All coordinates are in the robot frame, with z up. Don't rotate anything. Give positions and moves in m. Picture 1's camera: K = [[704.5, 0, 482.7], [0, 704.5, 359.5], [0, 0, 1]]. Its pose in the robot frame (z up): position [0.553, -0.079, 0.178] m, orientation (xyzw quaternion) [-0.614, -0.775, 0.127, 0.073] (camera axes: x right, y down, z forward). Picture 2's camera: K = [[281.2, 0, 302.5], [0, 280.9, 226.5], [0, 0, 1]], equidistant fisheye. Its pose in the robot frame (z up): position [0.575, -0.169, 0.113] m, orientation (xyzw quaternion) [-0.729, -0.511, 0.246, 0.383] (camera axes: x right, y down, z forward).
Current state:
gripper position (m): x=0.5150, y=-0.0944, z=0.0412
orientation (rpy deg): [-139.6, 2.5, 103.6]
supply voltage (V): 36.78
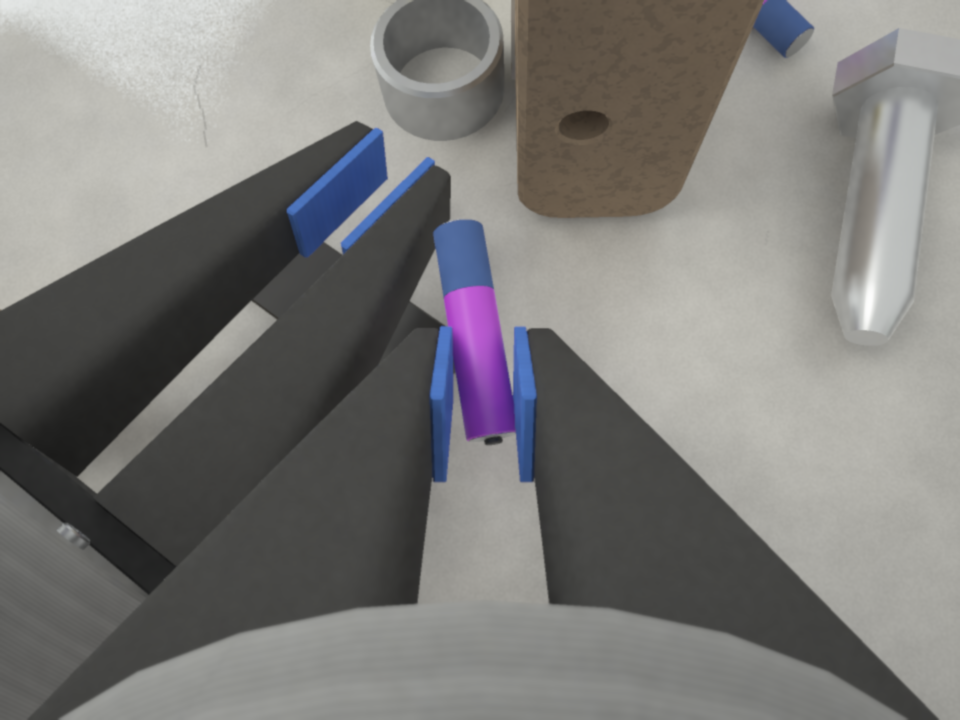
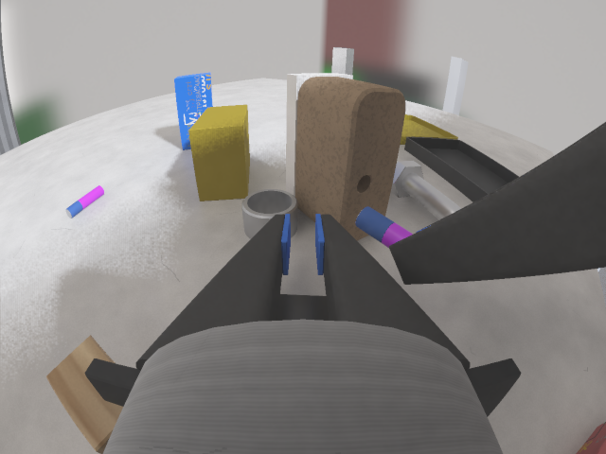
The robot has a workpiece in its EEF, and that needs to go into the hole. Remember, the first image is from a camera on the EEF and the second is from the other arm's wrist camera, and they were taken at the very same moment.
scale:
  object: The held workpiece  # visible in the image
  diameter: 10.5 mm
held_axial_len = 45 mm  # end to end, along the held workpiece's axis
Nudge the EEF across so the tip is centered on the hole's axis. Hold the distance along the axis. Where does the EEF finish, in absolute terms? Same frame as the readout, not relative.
x=0.5086, y=-0.0679, z=0.0390

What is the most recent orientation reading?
[-139.6, 2.5, 103.6]

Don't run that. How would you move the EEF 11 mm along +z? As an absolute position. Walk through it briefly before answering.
Now at x=0.5150, y=-0.0944, z=0.0412
Move by x=0.0000, y=0.0000, z=0.0110
x: 0.5150 + 0.0000 = 0.5150
y: -0.0944 + 0.0000 = -0.0944
z: 0.0412 + 0.0110 = 0.0522
Answer: x=0.5150, y=-0.0944, z=0.0522
